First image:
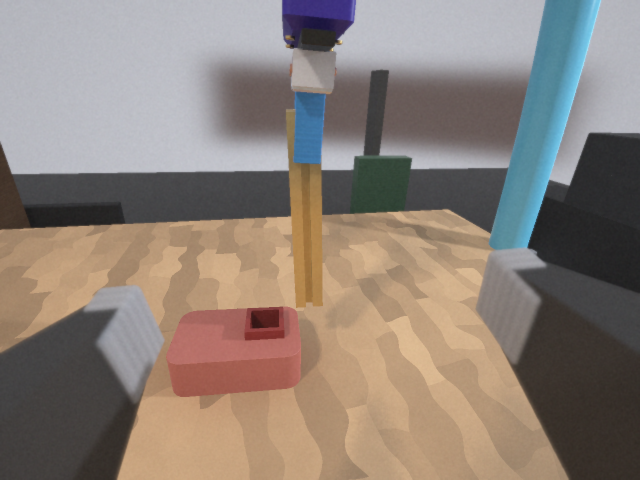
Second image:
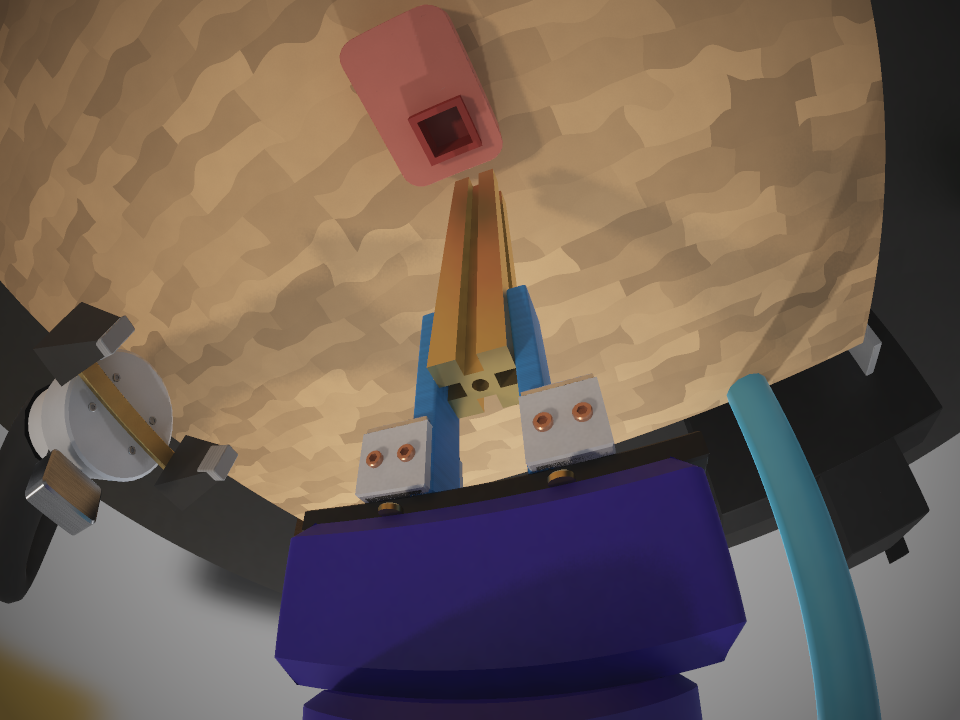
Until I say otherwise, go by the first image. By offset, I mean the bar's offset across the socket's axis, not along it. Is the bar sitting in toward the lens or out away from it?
out

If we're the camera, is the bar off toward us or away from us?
away from us

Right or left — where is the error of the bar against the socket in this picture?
Right

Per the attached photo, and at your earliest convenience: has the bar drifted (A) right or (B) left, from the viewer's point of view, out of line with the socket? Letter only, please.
A

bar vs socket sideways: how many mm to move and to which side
33.4 mm, left

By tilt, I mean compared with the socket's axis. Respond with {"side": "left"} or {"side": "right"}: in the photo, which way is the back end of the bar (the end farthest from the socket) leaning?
{"side": "left"}

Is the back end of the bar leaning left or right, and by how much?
Left, 3°

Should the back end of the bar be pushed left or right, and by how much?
Right, 3°
